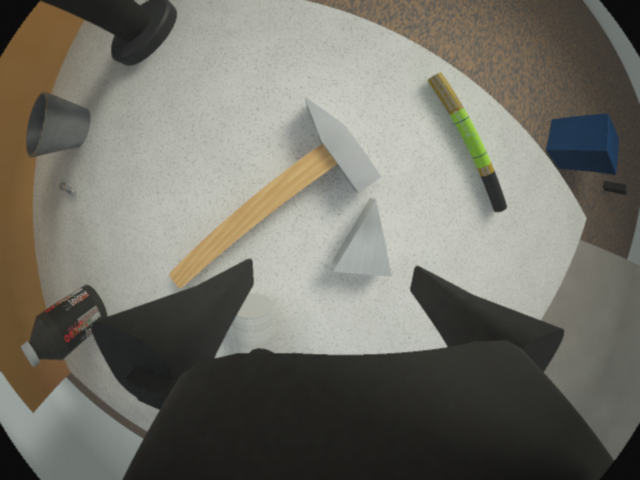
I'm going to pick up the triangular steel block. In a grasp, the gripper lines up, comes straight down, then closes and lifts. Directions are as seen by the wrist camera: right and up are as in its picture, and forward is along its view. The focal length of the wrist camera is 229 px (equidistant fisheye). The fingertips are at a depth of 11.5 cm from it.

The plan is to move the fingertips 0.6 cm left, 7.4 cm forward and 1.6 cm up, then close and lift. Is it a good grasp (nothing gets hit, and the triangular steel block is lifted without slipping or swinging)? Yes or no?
No

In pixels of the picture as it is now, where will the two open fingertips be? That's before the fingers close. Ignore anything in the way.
(271, 240) and (371, 244)

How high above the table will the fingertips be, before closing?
0.5 cm

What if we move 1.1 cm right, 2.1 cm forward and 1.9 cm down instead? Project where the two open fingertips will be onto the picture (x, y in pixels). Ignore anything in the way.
(281, 298) and (413, 301)

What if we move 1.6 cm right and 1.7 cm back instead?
(277, 277) and (453, 280)

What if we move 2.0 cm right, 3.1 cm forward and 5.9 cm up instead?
(297, 175) and (419, 184)

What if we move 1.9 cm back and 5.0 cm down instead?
(250, 376) and (415, 377)

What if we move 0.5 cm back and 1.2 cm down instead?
(251, 296) and (414, 301)

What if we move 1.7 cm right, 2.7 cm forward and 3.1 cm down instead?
(292, 313) and (416, 314)

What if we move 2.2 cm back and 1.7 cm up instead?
(238, 238) and (431, 247)

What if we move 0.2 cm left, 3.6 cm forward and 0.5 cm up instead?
(265, 256) and (388, 262)
